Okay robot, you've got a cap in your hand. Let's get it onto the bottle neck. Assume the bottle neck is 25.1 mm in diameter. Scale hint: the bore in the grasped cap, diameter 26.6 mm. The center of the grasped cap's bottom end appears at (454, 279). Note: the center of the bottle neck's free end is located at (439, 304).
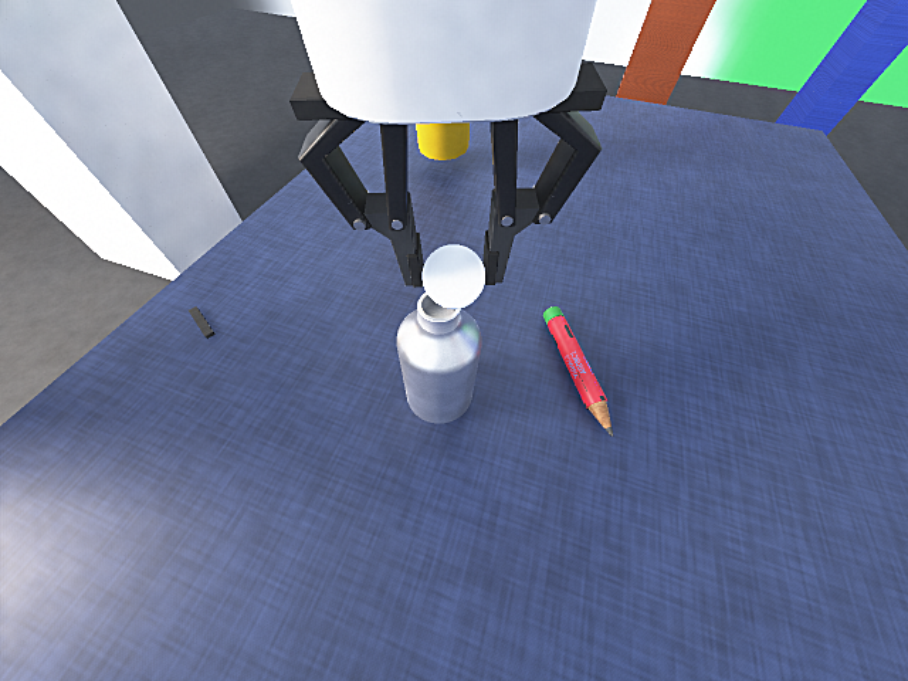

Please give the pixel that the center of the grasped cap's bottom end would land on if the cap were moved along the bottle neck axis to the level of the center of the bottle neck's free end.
(453, 301)
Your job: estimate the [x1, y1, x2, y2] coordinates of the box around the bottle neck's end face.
[418, 289, 460, 321]
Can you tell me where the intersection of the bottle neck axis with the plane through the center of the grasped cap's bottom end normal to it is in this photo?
(439, 282)
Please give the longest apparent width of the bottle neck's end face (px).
42
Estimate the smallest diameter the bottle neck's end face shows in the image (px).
32
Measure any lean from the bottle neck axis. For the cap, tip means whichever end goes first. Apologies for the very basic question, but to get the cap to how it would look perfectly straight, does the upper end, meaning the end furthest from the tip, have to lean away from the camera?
Yes
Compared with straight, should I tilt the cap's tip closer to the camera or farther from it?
Closer to the camera.
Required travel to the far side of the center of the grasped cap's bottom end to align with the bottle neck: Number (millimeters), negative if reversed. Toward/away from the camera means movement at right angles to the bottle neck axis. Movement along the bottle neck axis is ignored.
-2.4
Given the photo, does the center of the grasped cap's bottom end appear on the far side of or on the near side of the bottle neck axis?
far side
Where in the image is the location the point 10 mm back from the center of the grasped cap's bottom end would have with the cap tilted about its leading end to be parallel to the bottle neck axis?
(454, 265)
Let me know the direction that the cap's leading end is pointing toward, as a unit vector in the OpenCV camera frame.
[0.02, -0.02, 1.00]
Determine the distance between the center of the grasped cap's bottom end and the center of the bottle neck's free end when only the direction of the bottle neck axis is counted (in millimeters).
17.7
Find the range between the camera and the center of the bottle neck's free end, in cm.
19.0 cm
